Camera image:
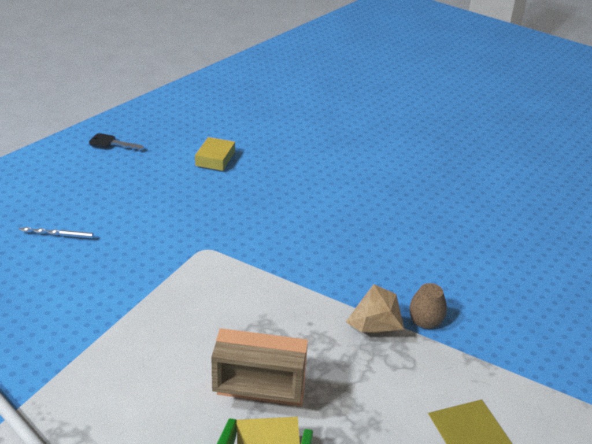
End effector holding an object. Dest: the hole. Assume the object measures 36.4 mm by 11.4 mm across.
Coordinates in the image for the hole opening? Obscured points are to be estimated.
x=256, y=380
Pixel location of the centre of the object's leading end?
x=267, y=421
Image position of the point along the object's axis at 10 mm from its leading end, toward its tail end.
x=268, y=437
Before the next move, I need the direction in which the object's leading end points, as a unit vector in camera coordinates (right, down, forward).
[-0.06, -0.83, 0.55]
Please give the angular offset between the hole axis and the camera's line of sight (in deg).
47.9°
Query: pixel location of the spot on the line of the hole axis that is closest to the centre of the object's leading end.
x=251, y=402
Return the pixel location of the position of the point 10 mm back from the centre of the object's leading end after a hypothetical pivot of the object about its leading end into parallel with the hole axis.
x=264, y=434
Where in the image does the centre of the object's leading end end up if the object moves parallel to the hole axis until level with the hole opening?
x=271, y=399
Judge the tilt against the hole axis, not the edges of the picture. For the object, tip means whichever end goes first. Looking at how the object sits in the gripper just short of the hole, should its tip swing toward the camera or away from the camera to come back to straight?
Its tip should swing 19.3° away from the camera.
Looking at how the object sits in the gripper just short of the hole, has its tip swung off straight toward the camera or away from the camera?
Its tip has swung 19.3° toward the camera.
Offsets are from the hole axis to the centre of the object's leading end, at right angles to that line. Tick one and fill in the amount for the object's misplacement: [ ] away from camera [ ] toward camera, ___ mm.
Away from camera, 13 mm
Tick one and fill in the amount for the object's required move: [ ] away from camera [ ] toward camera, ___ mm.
Toward camera, 13 mm
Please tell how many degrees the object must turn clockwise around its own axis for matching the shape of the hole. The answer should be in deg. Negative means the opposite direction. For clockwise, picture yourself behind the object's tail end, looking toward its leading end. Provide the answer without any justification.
0.0
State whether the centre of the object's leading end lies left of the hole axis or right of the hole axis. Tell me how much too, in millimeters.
Right, 12 mm
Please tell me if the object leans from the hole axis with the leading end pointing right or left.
Left
